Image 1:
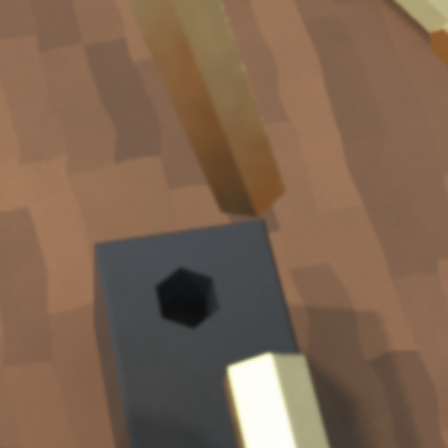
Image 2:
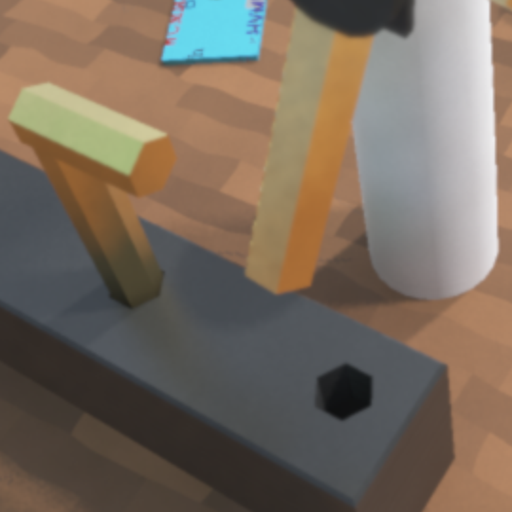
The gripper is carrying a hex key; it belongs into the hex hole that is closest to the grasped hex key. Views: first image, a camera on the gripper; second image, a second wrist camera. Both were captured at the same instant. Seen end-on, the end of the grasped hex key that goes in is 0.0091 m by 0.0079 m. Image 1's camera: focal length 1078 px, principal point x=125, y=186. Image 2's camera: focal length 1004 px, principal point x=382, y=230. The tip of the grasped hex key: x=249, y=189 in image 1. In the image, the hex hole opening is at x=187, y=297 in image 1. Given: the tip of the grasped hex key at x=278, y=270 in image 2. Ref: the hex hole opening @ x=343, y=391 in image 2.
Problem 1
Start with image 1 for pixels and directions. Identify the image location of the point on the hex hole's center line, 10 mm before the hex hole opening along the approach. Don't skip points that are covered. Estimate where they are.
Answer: x=192, y=269

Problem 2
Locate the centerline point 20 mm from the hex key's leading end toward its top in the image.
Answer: x=207, y=82

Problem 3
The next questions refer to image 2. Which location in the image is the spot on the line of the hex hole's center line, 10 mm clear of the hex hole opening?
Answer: x=335, y=357

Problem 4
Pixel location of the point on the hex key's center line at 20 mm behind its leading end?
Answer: x=307, y=142

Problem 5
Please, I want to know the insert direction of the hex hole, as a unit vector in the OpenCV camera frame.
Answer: [0.09, 0.62, 0.78]

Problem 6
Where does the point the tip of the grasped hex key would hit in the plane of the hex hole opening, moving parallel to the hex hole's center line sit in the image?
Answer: x=318, y=408

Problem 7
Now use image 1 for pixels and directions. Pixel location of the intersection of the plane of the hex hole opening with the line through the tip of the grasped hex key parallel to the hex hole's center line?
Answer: x=218, y=304

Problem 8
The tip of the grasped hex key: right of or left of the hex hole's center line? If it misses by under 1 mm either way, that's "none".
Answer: right

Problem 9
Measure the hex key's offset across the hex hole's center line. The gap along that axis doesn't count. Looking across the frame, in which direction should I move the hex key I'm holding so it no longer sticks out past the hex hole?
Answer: To the left.

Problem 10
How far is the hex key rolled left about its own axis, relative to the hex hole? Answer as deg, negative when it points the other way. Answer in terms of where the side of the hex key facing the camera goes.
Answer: -1

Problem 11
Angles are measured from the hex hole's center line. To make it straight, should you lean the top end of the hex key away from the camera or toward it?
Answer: toward

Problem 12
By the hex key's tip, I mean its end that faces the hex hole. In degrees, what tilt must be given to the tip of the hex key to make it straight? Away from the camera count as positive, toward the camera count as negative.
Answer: +2°

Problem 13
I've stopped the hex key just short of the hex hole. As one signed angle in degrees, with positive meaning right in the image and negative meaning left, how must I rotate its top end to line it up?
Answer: 21°

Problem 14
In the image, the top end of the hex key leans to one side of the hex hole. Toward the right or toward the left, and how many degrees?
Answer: Toward the left, 21°
